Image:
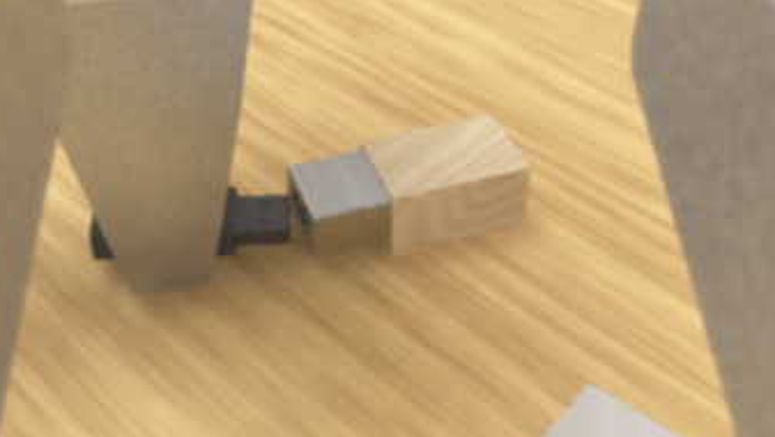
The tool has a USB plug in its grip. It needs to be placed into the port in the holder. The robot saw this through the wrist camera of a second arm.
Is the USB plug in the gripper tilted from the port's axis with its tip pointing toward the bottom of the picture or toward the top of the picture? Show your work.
Tip at (290, 218)
30 mm back along its center line: (157, 223)
If it were straight, that would be at (159, 249)
The difference has a component of 26.1 px toward the top of the picture
At about 4.56 px/mm, that's 26.1 / 4.56 = 5.7 mm
Its tail end leans asin(5.7 / 30) = 11° that way, so its tip points toward the bottom of the picture
=> down
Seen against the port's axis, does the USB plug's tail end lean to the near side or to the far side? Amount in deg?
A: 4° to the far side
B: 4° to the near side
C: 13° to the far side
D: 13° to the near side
C
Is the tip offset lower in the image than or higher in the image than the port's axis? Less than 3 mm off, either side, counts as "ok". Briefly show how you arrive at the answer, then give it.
Tip at (290, 218), port at (300, 210)
Gap along the axis ≈ 2.9 mm
Pushed straight in, it lands at (302, 215)
Its miss has a component of 5.5 px toward the bottom of the picture
Scale that way ≈ 4.47 px/mm
Offset = 5.5 / 4.47 = 1.2 mm
=> ok
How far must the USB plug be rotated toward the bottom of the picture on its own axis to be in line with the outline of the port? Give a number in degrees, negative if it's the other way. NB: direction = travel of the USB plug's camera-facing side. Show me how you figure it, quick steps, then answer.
Across its tip, its midline runs from (289, 211) to (290, 226)
Matched to the port, that would run from (289, 211) to (290, 226)
So it's rolled about 0°
=> 0
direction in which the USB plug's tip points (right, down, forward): [1.00, -0.04, -0.01]
